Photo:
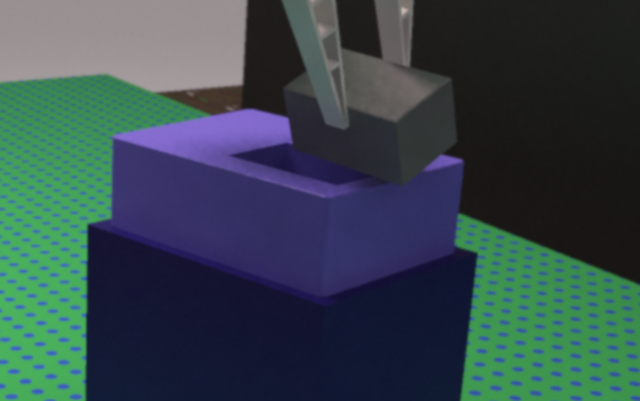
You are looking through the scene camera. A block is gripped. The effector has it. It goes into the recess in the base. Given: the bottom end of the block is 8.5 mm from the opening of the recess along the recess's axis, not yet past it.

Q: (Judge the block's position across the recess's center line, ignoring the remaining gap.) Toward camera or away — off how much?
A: 5 mm toward the camera.
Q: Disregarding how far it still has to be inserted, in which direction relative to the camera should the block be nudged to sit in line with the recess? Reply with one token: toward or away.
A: away
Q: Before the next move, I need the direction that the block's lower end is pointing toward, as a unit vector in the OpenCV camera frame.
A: [0.19, 0.76, 0.62]
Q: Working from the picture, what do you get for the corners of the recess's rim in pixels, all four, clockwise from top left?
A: (227, 155), (286, 142), (395, 170), (337, 185)
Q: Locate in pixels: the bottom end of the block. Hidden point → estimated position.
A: (373, 146)
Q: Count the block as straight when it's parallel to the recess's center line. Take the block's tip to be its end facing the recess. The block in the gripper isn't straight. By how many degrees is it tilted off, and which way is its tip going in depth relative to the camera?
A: 19°, tip away from the camera
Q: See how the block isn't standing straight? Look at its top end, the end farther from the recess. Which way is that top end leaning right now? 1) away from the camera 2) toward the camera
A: 2
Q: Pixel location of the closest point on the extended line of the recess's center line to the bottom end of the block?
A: (312, 139)
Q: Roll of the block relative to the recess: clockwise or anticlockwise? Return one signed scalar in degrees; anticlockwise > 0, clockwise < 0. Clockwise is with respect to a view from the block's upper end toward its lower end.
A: -1
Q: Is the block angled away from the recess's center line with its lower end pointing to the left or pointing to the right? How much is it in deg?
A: 11° right
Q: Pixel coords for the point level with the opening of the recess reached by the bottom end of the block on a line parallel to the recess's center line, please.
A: (371, 170)
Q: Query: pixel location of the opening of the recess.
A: (310, 162)
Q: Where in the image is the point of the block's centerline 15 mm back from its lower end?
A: (369, 110)
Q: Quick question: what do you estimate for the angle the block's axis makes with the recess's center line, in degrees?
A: 22
